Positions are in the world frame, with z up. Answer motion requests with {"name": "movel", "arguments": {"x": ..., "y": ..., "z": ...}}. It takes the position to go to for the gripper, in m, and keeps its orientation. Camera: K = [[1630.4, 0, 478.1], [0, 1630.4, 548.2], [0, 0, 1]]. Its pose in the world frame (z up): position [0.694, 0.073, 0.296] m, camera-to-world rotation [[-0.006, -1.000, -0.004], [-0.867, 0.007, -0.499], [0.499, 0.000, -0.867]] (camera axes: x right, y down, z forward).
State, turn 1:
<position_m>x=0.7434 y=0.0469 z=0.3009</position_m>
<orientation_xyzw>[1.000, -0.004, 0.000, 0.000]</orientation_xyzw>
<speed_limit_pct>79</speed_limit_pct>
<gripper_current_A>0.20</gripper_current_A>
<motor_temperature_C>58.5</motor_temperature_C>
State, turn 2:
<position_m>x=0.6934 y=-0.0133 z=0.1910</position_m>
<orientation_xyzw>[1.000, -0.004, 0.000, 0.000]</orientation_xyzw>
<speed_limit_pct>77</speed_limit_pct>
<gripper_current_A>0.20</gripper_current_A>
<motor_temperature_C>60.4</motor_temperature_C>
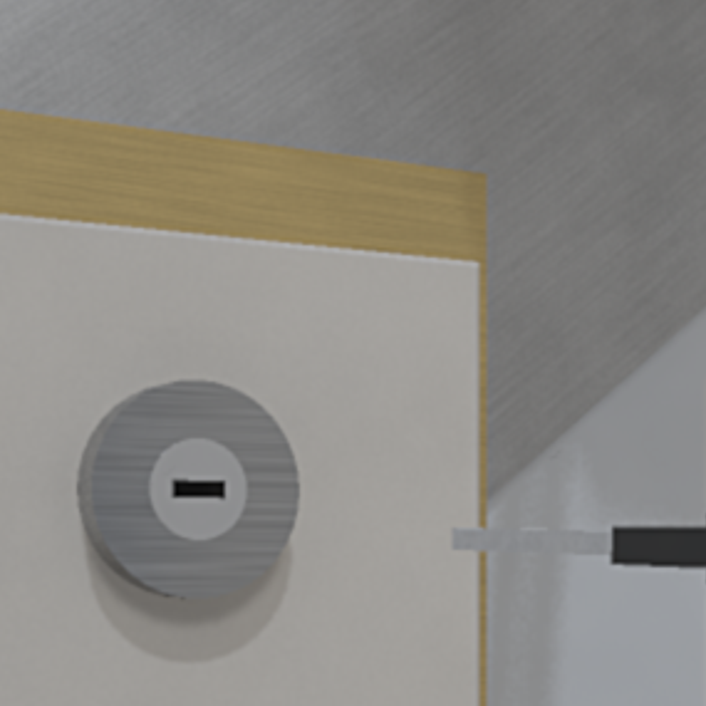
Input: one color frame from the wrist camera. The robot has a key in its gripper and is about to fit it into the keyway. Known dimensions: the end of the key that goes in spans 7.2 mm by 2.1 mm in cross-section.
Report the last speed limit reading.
77%

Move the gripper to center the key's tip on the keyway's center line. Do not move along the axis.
{"name": "movel", "arguments": {"x": 0.7001, "y": -0.0065, "z": 0.1910}}

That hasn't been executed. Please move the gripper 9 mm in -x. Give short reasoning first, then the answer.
Now at x=0.6934 y=-0.0133 z=0.1910
Move by x=-0.0090 y=0.0000 z=0.0000
x: 0.6934 - 0.0090 = 0.6844
y: -0.0133 + 0.0000 = -0.0133
z: 0.1910 + 0.0000 = 0.1910
Answer: {"name": "movel", "arguments": {"x": 0.6844, "y": -0.0133, "z": 0.1910}}

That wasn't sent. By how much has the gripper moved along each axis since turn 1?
x=-0.0500 y=-0.0602 z=-0.1099

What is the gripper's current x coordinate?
0.6934 m
